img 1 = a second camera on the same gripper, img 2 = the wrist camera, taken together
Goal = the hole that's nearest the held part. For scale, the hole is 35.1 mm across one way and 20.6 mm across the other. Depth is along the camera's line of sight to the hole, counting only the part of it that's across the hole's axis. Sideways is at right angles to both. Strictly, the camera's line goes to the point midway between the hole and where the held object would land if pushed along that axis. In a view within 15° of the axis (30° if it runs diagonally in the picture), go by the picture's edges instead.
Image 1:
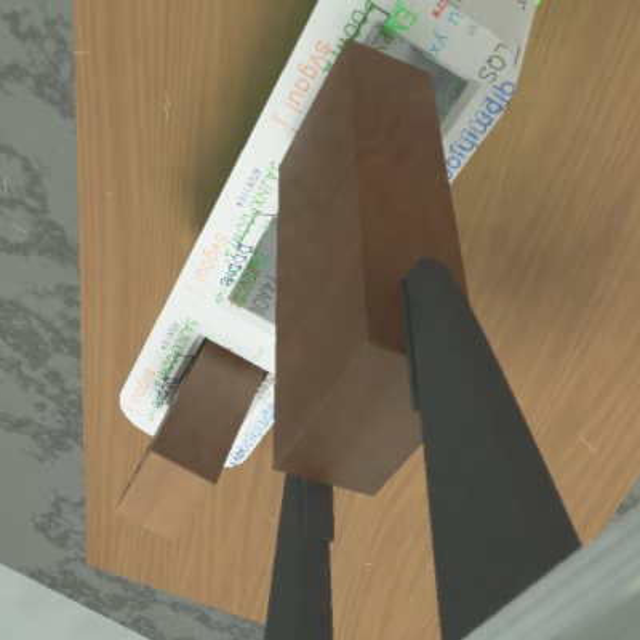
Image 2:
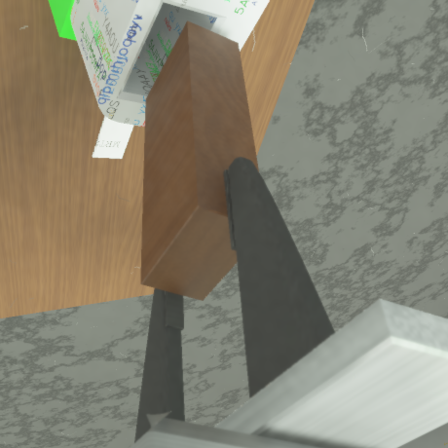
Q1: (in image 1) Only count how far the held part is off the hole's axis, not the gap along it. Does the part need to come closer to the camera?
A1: No.

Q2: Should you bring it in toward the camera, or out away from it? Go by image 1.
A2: Out away from it

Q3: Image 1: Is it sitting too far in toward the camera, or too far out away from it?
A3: Too far in toward the camera

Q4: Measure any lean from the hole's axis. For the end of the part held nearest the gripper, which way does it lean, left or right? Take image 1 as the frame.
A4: right

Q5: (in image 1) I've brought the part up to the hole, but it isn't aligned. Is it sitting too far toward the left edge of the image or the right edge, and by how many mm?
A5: The left edge, 6.5 mm

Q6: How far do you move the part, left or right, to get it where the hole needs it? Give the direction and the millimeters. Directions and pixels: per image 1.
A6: 6.5 mm right
